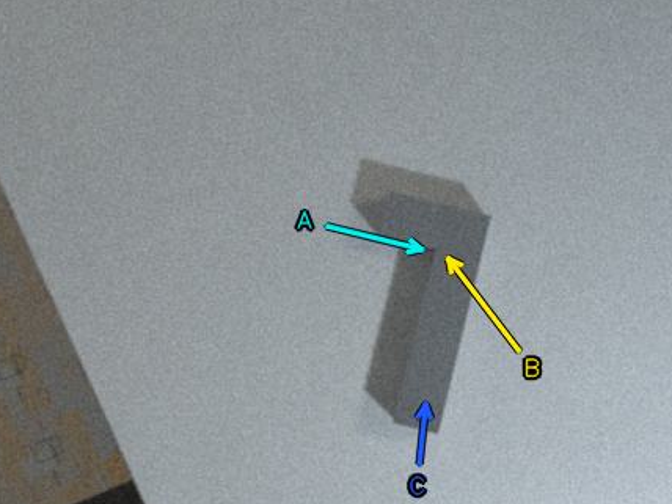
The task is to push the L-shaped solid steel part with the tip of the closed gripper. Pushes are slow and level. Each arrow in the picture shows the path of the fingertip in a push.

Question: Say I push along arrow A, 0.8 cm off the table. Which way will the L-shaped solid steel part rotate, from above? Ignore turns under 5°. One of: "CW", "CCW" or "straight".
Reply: CW

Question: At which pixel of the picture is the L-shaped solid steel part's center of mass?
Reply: (436, 298)

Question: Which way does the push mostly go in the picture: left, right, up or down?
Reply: right
